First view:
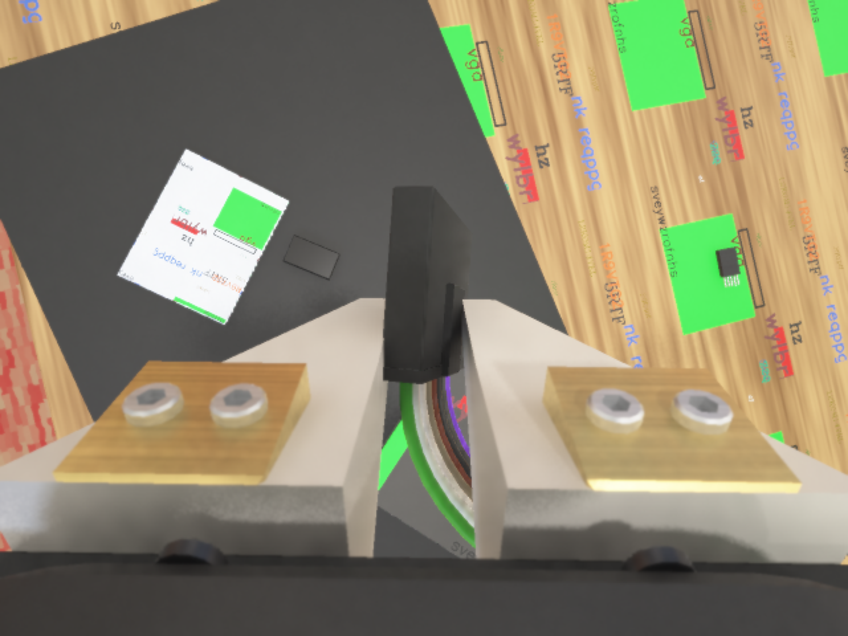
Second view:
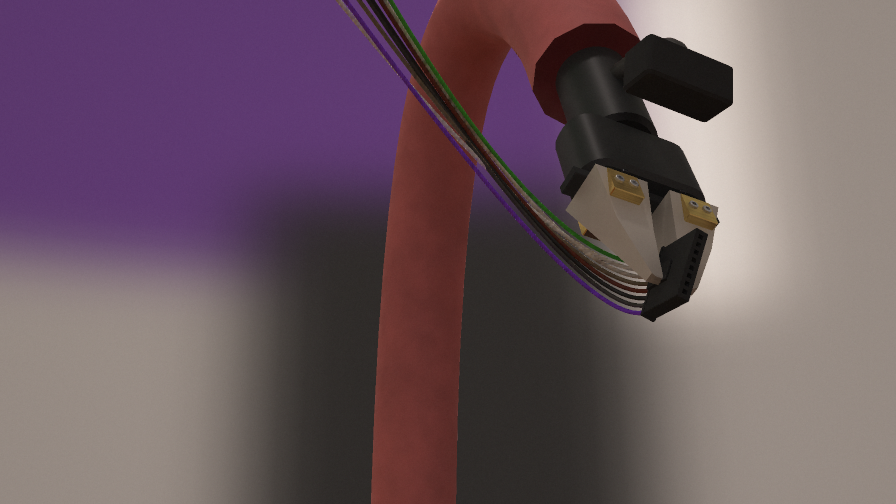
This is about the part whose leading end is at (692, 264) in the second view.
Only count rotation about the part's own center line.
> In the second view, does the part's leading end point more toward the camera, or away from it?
Toward
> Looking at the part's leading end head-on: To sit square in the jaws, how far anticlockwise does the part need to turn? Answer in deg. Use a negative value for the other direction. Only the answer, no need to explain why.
+14
